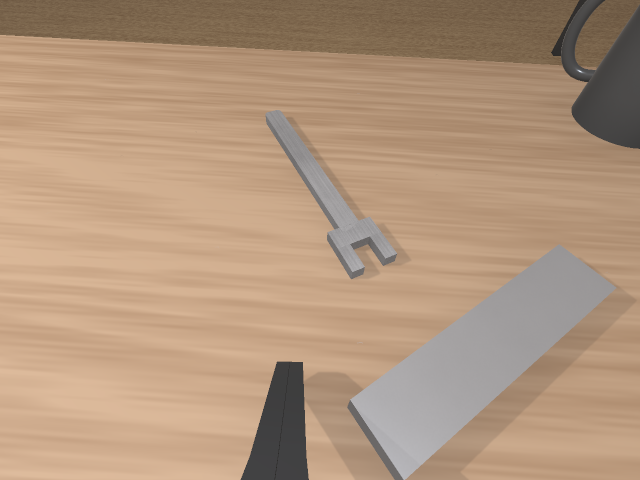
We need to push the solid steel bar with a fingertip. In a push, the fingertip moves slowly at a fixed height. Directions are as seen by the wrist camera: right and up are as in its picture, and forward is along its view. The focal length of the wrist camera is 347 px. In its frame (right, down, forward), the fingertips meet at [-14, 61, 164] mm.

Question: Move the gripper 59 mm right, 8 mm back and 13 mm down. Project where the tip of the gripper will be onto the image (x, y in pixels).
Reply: [421, 404]

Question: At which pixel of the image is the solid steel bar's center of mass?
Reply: [491, 343]

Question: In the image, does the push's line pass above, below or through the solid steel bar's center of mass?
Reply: Below it

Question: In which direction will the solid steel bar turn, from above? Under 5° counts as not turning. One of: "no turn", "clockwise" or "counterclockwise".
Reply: counterclockwise
